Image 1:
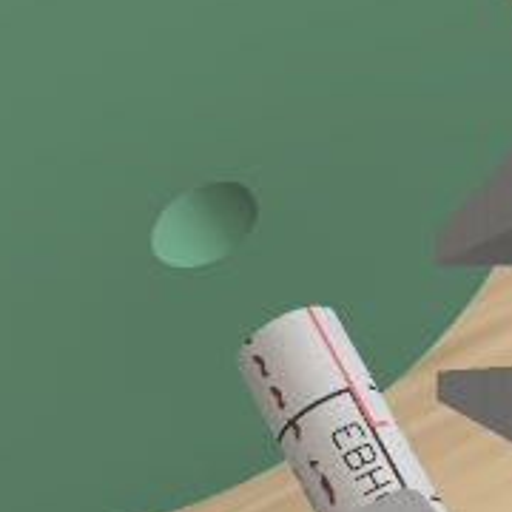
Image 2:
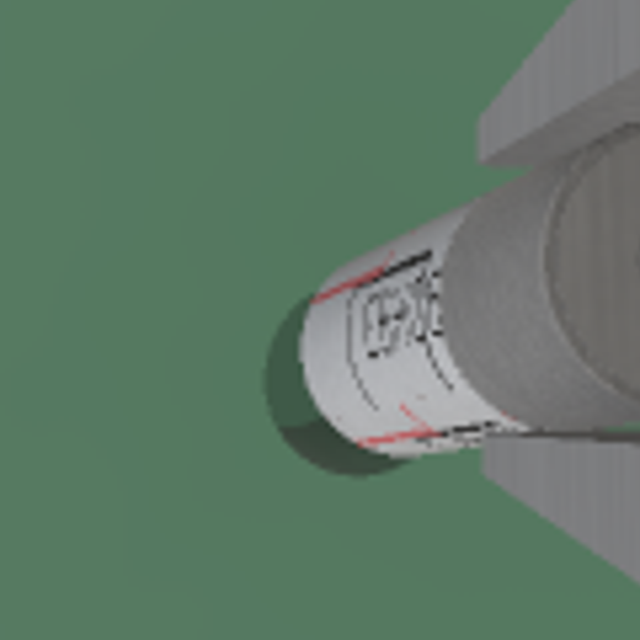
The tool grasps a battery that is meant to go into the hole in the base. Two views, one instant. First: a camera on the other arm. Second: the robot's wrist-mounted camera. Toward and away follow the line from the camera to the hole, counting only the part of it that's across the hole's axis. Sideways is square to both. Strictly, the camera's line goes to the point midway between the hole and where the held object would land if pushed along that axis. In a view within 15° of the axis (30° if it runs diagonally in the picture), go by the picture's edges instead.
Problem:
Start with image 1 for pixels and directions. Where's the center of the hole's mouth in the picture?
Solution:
(205, 225)
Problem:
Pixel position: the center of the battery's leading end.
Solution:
(285, 337)
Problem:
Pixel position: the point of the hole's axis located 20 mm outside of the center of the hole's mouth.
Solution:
(267, 331)
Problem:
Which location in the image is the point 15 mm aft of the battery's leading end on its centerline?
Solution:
(337, 433)
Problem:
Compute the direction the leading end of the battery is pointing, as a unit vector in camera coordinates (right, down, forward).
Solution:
[-0.46, -0.81, 0.36]
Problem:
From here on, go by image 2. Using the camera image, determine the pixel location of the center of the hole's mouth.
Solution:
(362, 377)
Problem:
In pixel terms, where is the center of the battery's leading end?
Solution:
(402, 351)
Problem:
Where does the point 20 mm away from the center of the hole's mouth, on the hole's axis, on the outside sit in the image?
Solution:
(436, 410)
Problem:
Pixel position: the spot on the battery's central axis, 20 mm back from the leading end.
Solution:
(492, 323)
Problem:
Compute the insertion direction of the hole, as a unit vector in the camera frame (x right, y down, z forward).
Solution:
[-0.28, -0.11, 0.95]
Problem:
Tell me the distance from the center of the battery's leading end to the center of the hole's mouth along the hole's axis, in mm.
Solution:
19.2
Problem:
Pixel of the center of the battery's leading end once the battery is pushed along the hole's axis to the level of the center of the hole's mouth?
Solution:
(335, 326)
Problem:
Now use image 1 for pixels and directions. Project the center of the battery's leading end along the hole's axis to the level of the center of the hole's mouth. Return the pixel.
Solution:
(225, 237)
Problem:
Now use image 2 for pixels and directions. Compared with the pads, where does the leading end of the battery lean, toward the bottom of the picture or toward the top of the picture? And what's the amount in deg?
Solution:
3° down
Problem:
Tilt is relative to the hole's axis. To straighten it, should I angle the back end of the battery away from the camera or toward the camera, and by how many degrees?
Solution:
Away from the camera, 4 degrees
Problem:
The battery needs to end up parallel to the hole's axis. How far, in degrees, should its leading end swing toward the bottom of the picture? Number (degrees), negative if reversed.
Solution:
-10
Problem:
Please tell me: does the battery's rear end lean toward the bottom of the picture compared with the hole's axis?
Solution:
No
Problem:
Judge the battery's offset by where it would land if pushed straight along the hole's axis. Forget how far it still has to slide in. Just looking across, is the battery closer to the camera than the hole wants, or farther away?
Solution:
closer
